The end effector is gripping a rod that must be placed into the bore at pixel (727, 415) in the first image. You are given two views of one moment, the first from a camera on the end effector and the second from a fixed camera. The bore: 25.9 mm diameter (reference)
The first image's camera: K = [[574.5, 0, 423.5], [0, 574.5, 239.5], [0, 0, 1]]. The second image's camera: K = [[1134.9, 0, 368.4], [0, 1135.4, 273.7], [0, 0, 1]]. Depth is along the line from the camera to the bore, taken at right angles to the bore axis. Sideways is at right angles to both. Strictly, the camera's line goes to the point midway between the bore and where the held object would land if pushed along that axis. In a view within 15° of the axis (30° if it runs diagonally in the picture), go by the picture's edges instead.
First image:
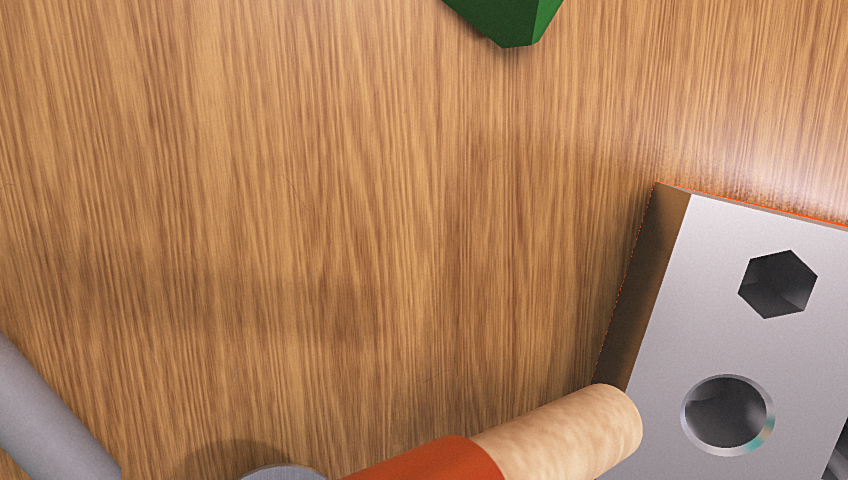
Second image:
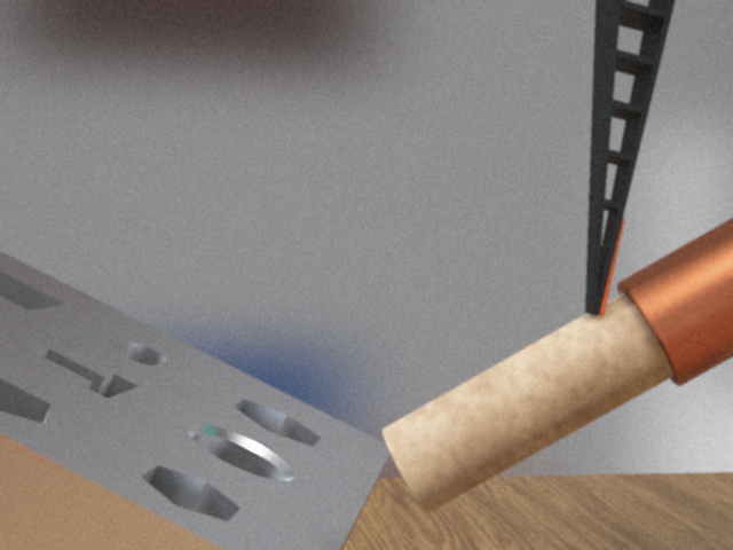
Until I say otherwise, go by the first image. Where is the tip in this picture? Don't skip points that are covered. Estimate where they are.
[606, 420]
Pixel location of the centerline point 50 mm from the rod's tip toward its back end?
[517, 469]
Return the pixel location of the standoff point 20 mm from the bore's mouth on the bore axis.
[748, 446]
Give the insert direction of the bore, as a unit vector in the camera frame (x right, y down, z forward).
[0.19, -0.17, 0.97]
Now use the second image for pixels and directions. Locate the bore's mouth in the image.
[241, 451]
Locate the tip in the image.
[406, 470]
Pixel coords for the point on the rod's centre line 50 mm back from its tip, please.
[574, 375]
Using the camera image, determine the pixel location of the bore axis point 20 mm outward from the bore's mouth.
[274, 382]
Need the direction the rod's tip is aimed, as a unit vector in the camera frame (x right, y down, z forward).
[-0.86, 0.50, 0.07]
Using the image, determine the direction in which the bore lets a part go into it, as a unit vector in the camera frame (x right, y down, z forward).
[-0.43, 0.90, 0.08]
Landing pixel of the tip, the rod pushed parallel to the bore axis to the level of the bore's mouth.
[384, 514]
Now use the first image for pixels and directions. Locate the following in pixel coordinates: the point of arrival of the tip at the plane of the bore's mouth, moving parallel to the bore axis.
[602, 403]
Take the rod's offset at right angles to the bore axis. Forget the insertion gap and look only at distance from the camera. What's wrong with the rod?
Too close to the camera.
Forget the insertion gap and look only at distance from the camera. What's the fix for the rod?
Move it away from the camera.
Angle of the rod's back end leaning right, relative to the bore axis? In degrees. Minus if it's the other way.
-27.6
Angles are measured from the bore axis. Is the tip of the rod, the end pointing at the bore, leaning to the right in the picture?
Yes
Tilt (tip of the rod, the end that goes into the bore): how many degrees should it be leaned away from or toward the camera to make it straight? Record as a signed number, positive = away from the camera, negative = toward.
-21.5°
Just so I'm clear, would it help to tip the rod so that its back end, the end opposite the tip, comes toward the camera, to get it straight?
No
